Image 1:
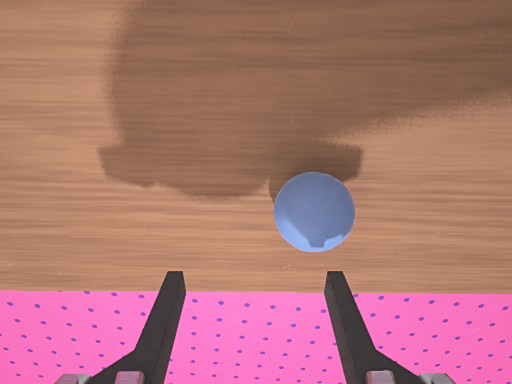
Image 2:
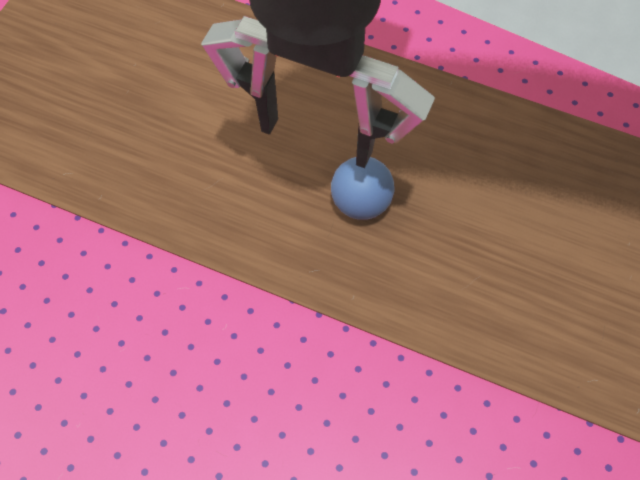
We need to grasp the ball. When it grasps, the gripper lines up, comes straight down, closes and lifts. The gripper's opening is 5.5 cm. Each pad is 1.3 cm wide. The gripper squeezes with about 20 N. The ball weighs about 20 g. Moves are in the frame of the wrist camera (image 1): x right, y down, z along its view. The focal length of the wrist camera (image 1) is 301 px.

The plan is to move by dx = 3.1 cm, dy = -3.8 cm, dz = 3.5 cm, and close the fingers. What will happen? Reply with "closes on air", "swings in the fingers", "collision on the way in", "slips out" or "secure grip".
secure grip

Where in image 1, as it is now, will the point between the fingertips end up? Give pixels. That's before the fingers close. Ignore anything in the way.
[316, 187]

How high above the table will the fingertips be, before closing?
1.3 cm
